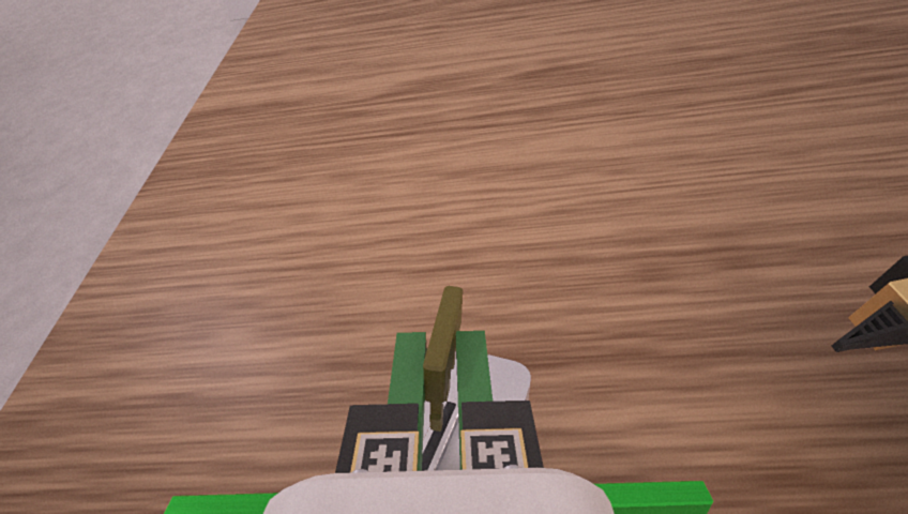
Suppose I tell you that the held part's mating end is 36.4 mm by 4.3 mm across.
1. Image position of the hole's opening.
[437, 434]

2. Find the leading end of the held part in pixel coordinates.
[443, 394]

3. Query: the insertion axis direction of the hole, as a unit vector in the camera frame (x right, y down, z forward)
[0.02, 0.85, 0.53]

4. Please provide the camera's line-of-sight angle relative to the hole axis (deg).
36 deg

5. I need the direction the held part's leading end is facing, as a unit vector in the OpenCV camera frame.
[-0.03, 0.79, 0.61]

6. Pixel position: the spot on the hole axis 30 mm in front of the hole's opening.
[434, 386]

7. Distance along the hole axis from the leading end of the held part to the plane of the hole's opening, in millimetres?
23.7 mm

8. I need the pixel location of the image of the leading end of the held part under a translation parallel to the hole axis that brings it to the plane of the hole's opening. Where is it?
[445, 431]

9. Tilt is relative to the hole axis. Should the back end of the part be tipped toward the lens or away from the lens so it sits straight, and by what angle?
Away from the lens, 6°

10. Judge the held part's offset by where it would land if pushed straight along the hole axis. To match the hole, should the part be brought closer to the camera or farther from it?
Closer

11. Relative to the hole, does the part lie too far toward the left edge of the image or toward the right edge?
It lies too far toward the right edge.

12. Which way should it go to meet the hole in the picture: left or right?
Left

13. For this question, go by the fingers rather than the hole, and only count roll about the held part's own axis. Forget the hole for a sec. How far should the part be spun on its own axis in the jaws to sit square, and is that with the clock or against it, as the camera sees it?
11 degrees against the clock

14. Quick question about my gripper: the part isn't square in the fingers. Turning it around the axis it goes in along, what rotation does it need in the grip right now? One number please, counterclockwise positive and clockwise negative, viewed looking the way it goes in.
11°

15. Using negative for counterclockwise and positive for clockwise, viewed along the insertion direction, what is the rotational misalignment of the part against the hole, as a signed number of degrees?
-11°

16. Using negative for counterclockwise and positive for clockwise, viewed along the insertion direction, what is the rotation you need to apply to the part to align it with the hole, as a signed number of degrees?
+11°
